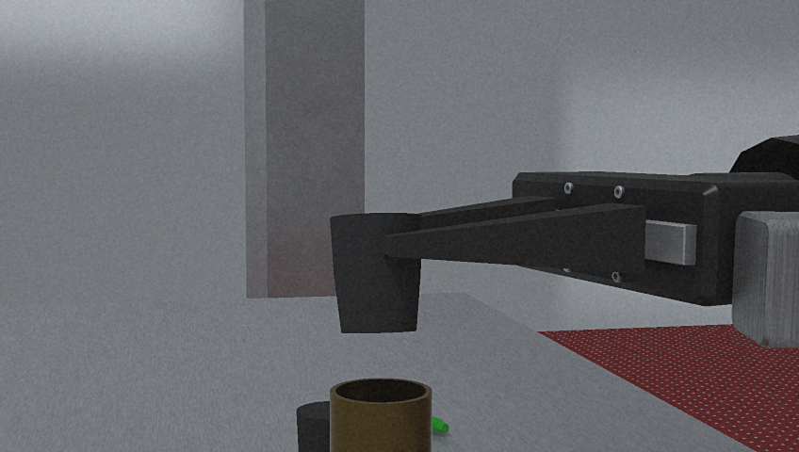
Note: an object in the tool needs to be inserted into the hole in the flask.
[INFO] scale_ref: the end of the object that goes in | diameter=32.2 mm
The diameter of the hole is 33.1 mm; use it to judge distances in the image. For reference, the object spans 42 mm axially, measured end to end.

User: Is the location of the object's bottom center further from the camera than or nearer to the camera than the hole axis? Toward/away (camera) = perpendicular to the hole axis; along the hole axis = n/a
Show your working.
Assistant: Bottom at [378, 331], hole at [381, 390]
Gap along the axis ≈ 20.2 mm
Pushed straight in, it lands at [378, 385]
Its miss has a component of 4.7 px further from the camera
Scale that way ≈ 0.69 px/mm
Offset = 4.7 / 0.69 = 6.8 mm
So: further

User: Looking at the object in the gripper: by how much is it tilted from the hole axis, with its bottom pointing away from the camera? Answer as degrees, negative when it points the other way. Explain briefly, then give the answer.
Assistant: If it were straight, the object would be seen about 79° from end-on
It's seen about 88° from end-on
Its rear end leans 88 - 79 = 9° further from the camera, so its bottom points nearer to the camera
So: -9

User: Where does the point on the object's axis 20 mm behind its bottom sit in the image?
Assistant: [377, 277]

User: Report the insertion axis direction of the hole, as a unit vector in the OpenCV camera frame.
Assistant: [0.00, 1.00, 0.09]

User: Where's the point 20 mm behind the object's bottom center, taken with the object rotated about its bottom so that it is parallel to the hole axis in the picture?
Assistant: [379, 278]
